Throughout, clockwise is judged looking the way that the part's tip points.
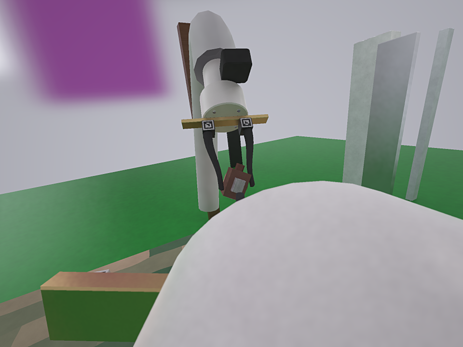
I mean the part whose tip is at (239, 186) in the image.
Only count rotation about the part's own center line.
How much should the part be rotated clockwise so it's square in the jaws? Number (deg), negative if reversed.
25
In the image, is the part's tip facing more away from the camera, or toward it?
Toward
